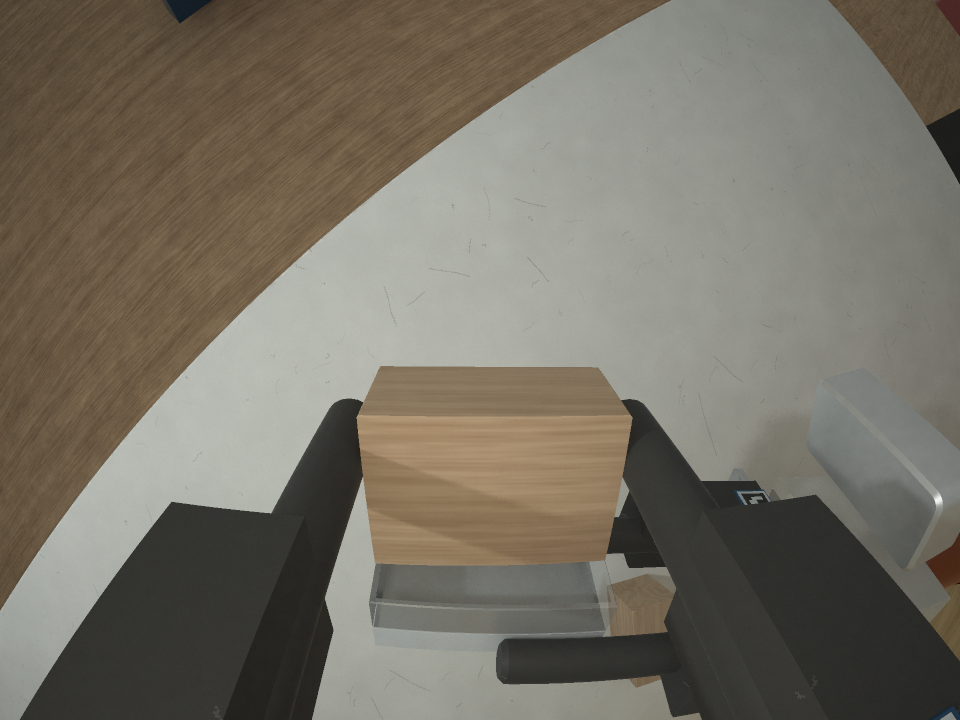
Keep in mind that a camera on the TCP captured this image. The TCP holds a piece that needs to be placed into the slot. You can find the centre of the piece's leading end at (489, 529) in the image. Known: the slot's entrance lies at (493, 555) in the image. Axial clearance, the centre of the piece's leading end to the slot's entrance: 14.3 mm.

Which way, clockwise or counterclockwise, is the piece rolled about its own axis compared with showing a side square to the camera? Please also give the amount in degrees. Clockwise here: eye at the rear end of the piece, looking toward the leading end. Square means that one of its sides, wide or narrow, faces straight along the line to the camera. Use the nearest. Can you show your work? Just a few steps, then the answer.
Across its leading end, its midline runs from (383, 527) to (592, 526)
Square to the camera, that would run from (384, 523) to (593, 530)
So it's rolled about 4° counterclockwise
Final answer: counterclockwise, 4°
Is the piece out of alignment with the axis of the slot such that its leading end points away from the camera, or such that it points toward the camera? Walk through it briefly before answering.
Leading end at (489, 529)
30 mm back along its center line: (492, 431)
If it were straight, that would be at (500, 439)
The difference has a component of 7.9 px away from the camera
At about 2.48 px/mm, that's 7.9 / 2.48 = 3.2 mm
Its rear end leans asin(3.2 / 30) = 6° that way, so its leading end points toward the camera
Final answer: toward
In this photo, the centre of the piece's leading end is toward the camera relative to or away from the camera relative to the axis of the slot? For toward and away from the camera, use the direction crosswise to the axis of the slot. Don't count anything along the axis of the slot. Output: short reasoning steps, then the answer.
Leading end at (489, 529), slot at (493, 555)
Gap along the axis ≈ 14.3 mm
Pushed straight in, it lands at (484, 563)
Its miss has a component of 9.1 px toward the camera
Scale that way ≈ 2.6 px/mm
Offset = 9.1 / 2.6 = 3.5 mm
Final answer: toward
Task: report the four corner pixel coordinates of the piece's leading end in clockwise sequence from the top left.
(389, 496), (582, 495), (604, 561), (375, 564)
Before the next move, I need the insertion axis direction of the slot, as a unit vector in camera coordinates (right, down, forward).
[-0.08, 0.89, 0.45]
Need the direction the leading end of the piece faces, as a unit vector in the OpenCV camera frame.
[-0.02, 0.94, 0.34]
